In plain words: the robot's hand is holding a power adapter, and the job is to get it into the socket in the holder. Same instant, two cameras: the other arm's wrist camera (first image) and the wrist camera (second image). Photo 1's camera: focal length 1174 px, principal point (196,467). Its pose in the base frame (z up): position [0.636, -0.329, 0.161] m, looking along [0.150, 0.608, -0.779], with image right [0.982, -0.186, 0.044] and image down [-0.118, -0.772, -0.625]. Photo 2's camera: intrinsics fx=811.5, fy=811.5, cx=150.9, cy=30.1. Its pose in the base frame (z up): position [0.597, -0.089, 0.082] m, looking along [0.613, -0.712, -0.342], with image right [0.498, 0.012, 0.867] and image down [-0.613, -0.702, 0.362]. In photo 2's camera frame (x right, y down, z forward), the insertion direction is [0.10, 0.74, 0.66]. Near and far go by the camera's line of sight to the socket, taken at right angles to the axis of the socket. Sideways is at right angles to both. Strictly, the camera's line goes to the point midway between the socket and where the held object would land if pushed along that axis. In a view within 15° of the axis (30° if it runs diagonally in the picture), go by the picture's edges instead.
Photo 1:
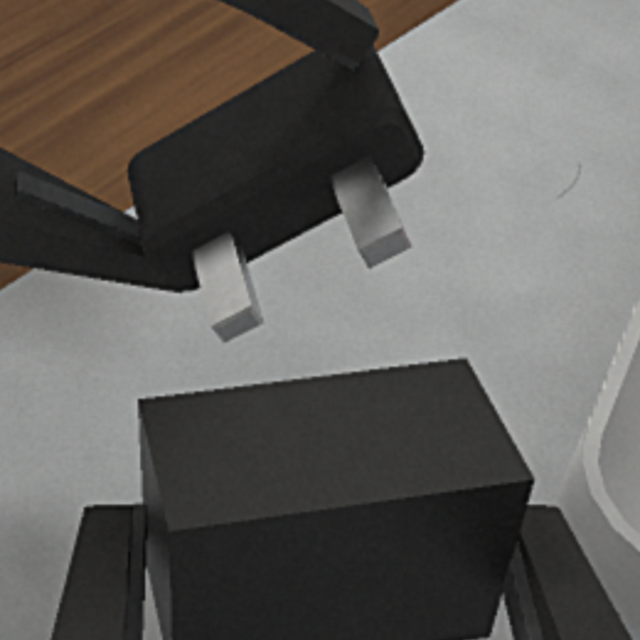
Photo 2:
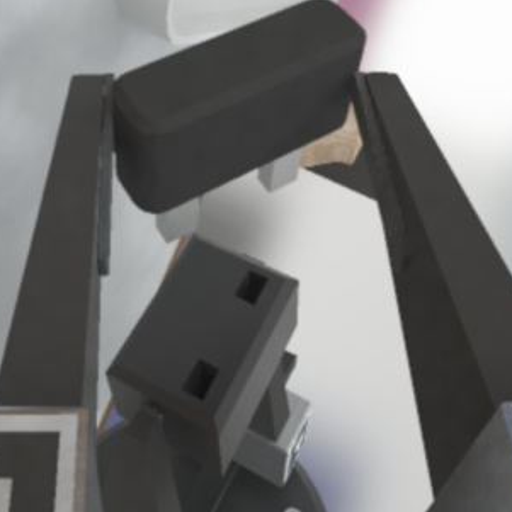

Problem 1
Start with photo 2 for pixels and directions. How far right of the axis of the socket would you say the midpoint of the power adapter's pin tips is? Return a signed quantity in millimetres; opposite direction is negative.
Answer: 1.6
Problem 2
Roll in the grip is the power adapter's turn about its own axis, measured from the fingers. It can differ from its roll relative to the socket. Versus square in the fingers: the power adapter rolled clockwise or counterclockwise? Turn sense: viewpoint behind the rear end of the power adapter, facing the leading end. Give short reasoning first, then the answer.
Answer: Across its leading end, its midline runs from (161,237) to (290,174)
Square in the fingers, that would run from (151,205) to (304,203)
So it's rolled about 29° counterclockwise
Final answer: Counterclockwise
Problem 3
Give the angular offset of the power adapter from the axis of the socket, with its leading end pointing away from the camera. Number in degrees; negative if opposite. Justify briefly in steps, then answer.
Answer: Leading end at (227,204)
30 mm back along its center line: (239,95)
If it were straight, that would be at (221,92)
The difference has a component of 3.2 px toward the camera
At about 4.55 px/mm, that's 3.2 / 4.55 = 0.7 mm
Its rear end leans asin(0.7 / 30) = 1° that way, so its leading end points away from the camera
Final answer: 1
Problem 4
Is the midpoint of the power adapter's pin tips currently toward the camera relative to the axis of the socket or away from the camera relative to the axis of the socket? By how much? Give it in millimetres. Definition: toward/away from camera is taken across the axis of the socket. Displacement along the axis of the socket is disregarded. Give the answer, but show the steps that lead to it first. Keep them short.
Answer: Photo 2: leading end at (227,204), socket at (227,331)
Photo 1: leading end at (310,289), socket at (296,418)
Let g be the gap along the axis, d the offset away from photo 2's camera, and s the offset to the right in photo 2
s ≈ 1.6 mm
In photo 2 it looks 21.9 mm out along the axis: 0.47 g + 0.88 d - 0.01 s = 21.9
In photo 1 it looks 15.2 mm out along the axis: 0.7 g - 0.54 d + 0.47 s = 15.2
Solving: g = 28.2 mm, d = 9.8 mm
Final answer: Away, 9.8 mm
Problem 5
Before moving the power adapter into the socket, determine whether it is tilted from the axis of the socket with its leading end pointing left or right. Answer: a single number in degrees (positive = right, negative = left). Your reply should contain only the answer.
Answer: -5
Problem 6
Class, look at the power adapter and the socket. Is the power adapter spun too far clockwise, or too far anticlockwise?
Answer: clockwise
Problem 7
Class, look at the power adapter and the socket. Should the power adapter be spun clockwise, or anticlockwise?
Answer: anticlockwise
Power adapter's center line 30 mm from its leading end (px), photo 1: (265,157)
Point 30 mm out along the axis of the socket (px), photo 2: (221,245)
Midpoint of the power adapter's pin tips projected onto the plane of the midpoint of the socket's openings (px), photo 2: (232,285)
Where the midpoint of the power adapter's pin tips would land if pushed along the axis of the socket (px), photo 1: (373,431)
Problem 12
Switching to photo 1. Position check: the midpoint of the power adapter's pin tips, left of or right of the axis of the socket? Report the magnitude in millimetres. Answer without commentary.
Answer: Right, 7.5 mm
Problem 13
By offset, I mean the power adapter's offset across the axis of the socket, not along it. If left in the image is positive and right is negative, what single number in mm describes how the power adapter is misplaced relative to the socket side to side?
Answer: -7.5 mm
